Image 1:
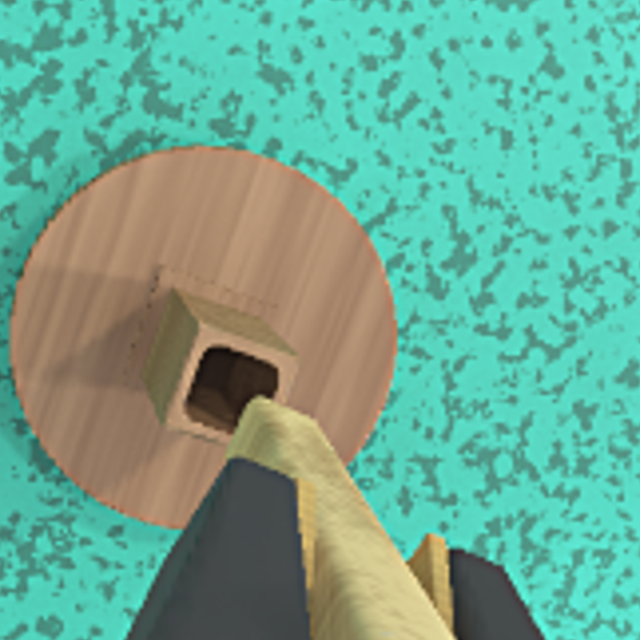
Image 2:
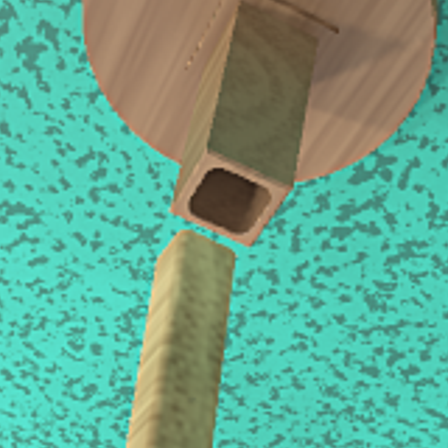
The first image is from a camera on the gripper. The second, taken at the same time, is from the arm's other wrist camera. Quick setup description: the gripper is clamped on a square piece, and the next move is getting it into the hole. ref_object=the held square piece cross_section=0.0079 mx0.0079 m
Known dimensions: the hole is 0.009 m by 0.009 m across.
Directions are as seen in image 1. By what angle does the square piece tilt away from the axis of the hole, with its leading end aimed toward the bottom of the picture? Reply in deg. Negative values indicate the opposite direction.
1

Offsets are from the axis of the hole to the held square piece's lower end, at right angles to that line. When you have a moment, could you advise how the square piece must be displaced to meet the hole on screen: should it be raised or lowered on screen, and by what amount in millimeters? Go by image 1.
Raised, 2.7 mm

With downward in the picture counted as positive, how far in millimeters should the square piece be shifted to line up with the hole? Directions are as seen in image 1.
-2.7 mm

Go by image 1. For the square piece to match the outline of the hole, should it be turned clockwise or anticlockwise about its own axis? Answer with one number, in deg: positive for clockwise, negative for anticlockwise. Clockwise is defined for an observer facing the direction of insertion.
-5

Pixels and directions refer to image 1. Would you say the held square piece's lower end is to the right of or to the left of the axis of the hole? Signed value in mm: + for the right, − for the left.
2.4

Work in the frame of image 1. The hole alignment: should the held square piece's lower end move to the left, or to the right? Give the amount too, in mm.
left, 2.4 mm

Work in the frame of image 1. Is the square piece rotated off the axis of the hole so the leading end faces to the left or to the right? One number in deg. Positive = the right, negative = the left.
3

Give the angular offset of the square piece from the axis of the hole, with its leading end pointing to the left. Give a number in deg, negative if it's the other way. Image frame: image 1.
-3

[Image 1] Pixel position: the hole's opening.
(231, 392)

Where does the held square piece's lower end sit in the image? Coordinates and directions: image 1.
(271, 442)

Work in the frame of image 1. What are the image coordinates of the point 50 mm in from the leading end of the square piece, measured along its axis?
(344, 596)

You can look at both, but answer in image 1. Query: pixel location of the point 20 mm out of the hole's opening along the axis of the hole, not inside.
(259, 433)

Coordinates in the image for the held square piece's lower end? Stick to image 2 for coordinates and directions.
(196, 258)

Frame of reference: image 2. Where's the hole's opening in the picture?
(229, 202)

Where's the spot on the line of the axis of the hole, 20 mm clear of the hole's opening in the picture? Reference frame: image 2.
(204, 322)

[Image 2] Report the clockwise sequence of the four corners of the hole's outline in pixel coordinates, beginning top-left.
(212, 163), (276, 193), (245, 238), (183, 211)

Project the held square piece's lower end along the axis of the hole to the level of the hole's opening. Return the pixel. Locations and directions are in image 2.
(212, 183)

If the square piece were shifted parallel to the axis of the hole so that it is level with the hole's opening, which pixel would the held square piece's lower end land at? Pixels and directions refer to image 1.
(253, 416)

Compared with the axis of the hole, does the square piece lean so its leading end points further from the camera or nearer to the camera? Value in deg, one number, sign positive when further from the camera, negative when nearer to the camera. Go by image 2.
-1
